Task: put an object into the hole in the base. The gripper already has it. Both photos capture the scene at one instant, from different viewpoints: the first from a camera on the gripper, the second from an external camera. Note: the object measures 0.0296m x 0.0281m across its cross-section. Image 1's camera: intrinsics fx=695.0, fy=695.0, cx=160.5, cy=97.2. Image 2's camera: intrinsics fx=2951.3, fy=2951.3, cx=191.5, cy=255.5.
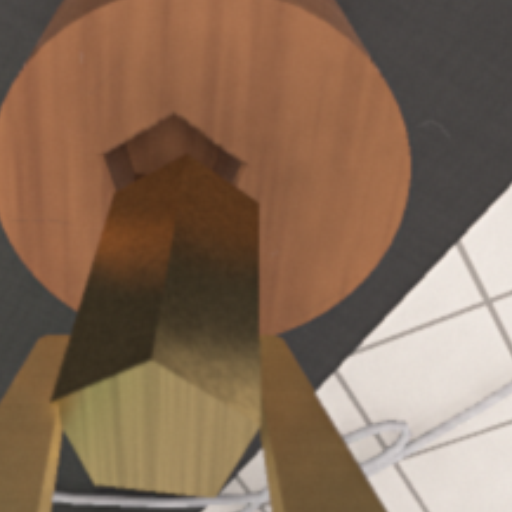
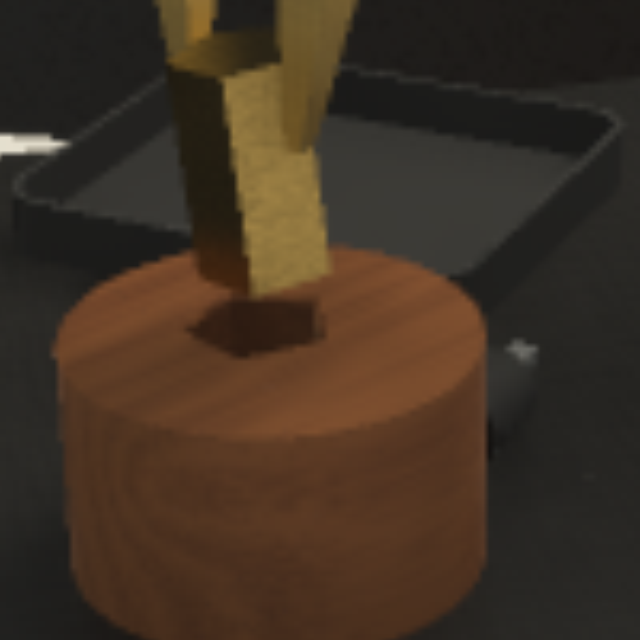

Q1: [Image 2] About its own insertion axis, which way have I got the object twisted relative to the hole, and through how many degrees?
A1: Counterclockwise, through 2 degrees.

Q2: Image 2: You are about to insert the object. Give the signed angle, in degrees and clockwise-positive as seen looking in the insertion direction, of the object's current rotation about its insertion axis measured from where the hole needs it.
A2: -2°

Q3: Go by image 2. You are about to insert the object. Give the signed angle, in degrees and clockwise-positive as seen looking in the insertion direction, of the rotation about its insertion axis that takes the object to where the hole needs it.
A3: +2°

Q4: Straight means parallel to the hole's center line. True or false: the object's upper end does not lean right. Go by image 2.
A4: true

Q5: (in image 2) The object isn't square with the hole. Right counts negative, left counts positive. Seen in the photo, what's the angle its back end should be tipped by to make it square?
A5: -5°

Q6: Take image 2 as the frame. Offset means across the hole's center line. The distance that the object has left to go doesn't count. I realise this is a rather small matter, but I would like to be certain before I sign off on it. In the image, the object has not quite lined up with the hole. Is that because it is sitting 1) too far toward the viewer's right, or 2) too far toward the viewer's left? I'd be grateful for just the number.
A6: 1

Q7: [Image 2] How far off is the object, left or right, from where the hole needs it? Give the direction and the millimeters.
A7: 2.7 mm right

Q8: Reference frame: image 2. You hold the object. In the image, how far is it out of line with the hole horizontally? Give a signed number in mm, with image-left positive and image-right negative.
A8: -2.7 mm

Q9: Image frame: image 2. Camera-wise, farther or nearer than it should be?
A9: Nearer

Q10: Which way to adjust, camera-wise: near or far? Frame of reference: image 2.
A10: Far.
